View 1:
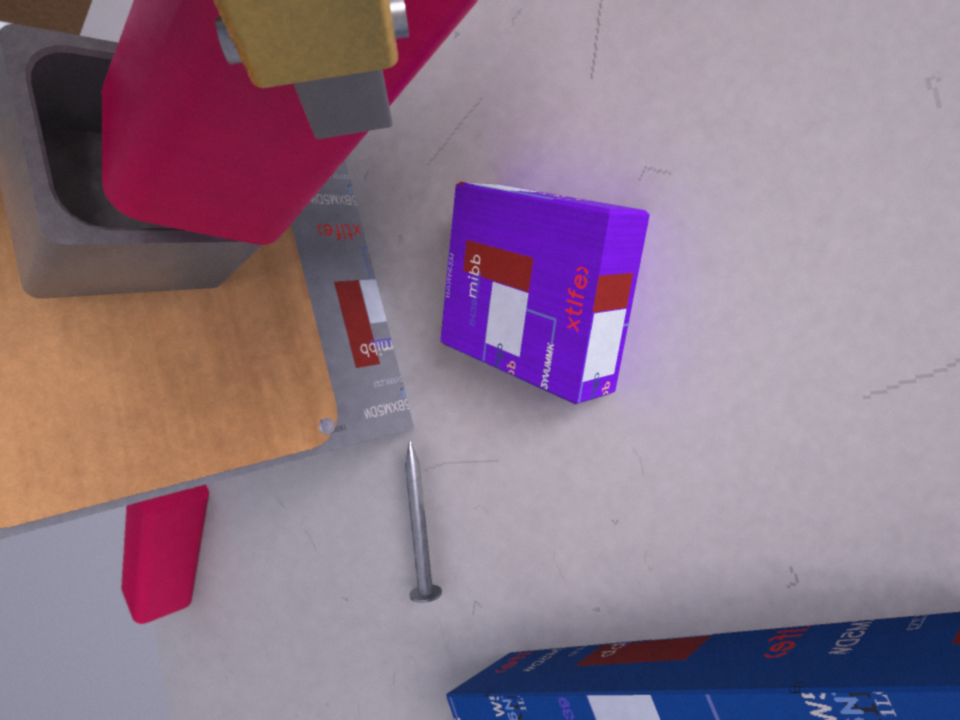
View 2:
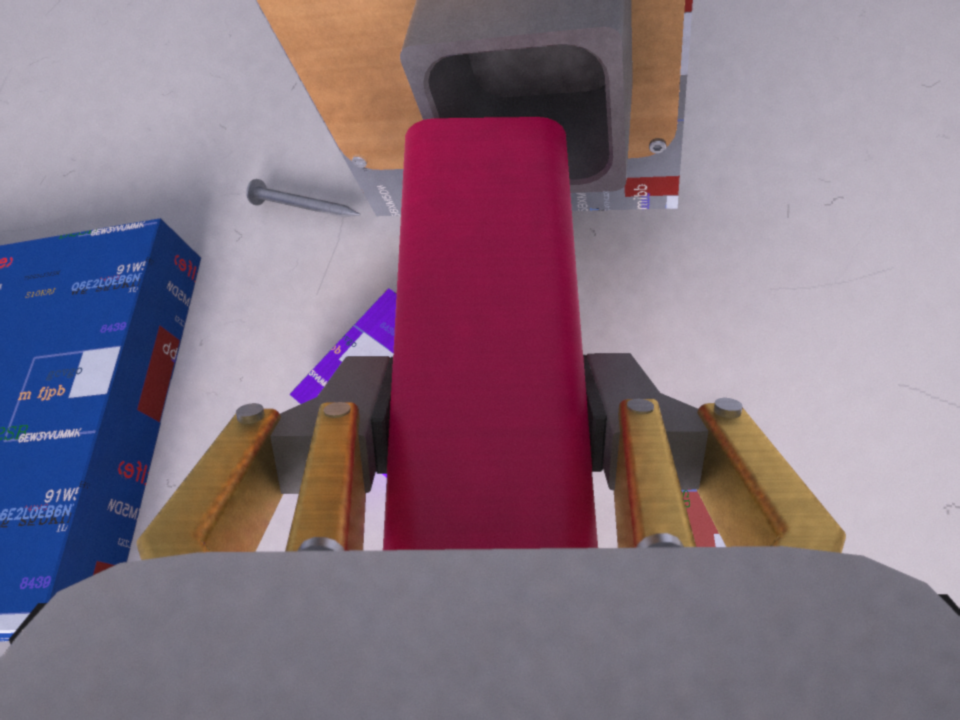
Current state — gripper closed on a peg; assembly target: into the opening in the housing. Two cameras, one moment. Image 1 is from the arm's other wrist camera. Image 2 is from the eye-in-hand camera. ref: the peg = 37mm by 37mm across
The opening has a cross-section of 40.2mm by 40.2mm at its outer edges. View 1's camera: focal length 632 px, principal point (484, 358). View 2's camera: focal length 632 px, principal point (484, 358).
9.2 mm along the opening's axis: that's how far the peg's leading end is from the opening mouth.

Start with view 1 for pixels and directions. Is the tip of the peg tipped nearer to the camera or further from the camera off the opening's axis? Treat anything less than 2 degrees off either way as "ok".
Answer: Nearer
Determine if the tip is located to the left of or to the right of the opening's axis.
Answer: Right
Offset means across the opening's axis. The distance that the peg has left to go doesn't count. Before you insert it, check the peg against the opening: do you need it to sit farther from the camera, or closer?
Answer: Farther
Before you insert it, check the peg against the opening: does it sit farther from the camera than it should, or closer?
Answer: Closer
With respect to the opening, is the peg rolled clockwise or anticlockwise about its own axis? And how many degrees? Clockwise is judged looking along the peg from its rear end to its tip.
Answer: Clockwise, 12 degrees
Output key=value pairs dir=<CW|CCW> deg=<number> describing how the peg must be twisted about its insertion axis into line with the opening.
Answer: dir=CCW deg=12
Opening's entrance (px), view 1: (149, 142)
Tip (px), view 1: (197, 161)
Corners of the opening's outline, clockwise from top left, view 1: (23, 42), (219, 74), (256, 226), (63, 225)
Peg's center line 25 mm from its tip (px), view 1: (241, 86)
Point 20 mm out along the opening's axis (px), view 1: (174, 94)
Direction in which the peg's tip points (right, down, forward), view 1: [-0.64, 0.38, 0.67]
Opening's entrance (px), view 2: (522, 126)
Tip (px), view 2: (485, 174)
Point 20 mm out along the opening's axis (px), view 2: (511, 190)
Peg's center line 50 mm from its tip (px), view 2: (488, 360)
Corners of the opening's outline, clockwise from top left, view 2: (417, 61), (602, 44), (610, 181), (462, 186)
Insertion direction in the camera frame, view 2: [0.15, -0.89, 0.43]
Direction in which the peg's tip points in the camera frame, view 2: [-0.01, -0.91, 0.40]
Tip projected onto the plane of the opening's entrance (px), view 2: (491, 146)
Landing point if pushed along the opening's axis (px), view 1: (185, 180)
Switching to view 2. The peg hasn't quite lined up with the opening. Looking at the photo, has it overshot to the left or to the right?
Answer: It has overshot to the left.
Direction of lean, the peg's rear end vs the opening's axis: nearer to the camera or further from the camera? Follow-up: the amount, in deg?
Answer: Further, 1 degree
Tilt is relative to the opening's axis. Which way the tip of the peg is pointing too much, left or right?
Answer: It points too much to the left.
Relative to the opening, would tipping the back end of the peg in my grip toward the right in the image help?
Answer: No
